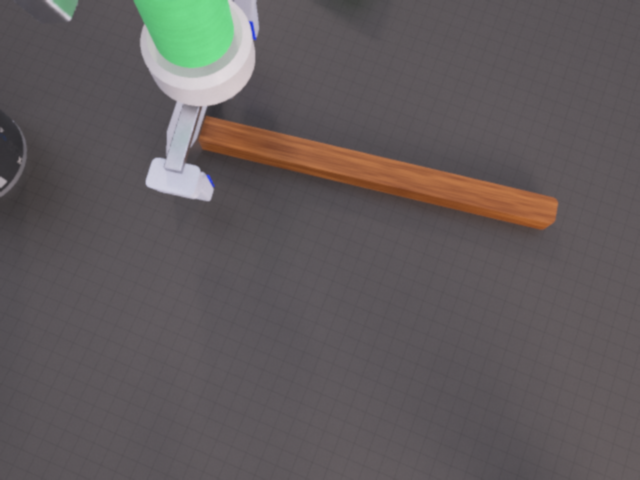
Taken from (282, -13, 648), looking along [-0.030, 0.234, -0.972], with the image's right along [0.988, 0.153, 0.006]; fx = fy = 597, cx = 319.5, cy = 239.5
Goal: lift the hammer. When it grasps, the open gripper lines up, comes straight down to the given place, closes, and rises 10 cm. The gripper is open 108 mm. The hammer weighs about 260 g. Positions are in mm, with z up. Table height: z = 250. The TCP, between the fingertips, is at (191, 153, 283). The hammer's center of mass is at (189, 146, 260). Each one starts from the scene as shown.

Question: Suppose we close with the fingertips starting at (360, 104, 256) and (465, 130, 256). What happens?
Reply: A finger catches its edge, and pushes it aside.

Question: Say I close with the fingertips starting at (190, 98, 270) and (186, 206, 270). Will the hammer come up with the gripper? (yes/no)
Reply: no

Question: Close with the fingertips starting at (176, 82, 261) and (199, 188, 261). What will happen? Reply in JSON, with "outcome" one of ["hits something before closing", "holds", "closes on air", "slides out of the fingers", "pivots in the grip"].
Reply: {"outcome": "holds"}

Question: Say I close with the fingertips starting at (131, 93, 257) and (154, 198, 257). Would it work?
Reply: No

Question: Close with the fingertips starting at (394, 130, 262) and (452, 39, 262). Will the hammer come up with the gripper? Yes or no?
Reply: No

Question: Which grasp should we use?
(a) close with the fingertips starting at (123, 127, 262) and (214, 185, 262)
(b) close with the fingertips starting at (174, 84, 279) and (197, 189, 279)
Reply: (a)

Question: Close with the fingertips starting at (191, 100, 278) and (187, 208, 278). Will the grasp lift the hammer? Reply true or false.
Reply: false
